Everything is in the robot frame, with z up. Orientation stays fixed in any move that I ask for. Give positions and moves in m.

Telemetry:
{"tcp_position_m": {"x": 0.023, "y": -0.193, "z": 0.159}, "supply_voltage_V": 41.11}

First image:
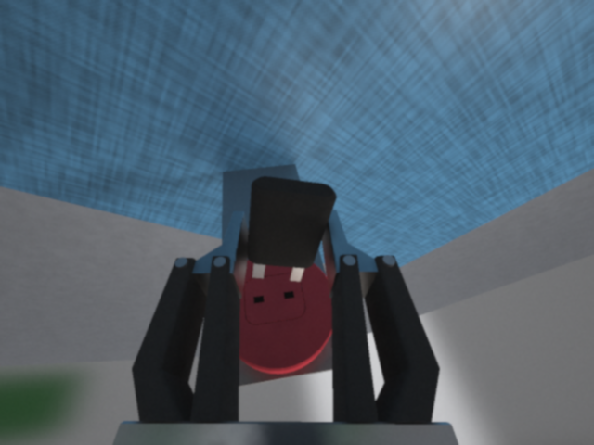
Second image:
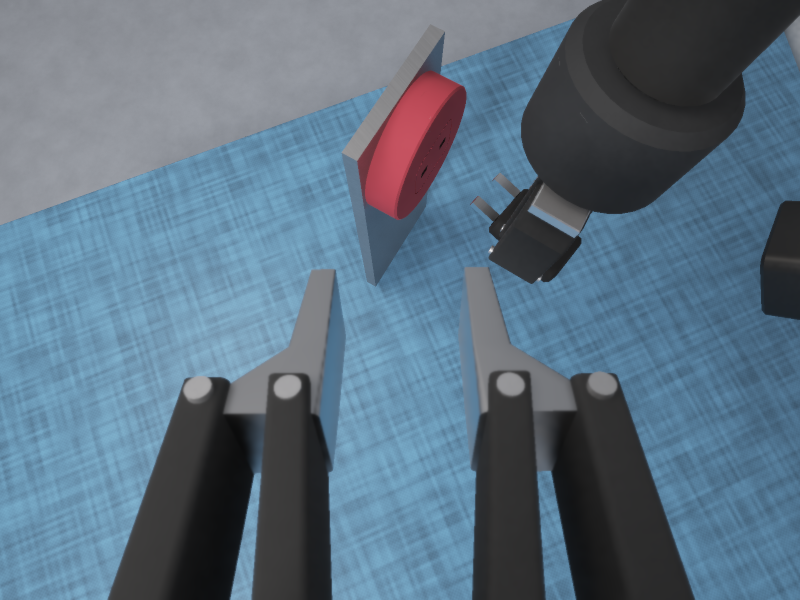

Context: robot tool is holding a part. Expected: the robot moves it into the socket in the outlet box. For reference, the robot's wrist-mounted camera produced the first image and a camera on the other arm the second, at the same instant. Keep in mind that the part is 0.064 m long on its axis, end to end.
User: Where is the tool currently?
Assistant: {"x": 0.023, "y": -0.193, "z": 0.159}
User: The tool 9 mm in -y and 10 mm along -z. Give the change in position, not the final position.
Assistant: {"x": 0.000, "y": -0.009, "z": -0.010}
